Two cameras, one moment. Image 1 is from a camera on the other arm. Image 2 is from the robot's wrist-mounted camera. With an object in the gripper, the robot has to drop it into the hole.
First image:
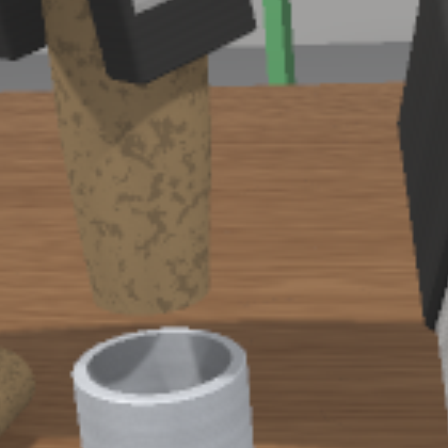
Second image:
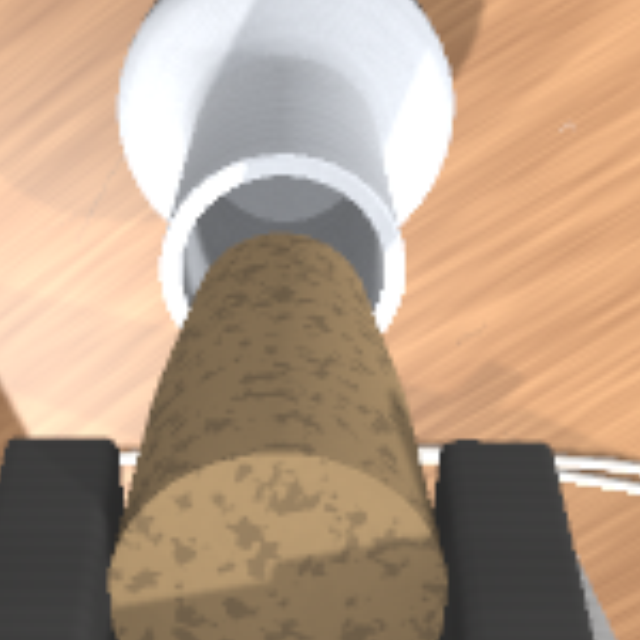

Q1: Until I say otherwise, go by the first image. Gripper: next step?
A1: It's lined up and straight, so slide it straight in.
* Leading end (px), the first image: (151, 292)
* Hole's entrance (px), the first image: (159, 362)
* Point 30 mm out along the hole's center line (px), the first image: (137, 154)
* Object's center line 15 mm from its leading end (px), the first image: (140, 187)
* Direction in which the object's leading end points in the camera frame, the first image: [0.07, 0.97, 0.22]
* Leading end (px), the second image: (281, 314)
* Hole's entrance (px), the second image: (282, 272)
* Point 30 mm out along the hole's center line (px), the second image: (280, 412)
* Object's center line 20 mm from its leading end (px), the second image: (279, 414)
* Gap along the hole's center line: 10.5 mm
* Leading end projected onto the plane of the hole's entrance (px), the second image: (281, 272)
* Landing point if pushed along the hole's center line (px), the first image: (158, 361)

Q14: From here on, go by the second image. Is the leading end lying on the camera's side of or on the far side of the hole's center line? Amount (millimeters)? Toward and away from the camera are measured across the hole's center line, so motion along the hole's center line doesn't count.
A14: 0.0 mm
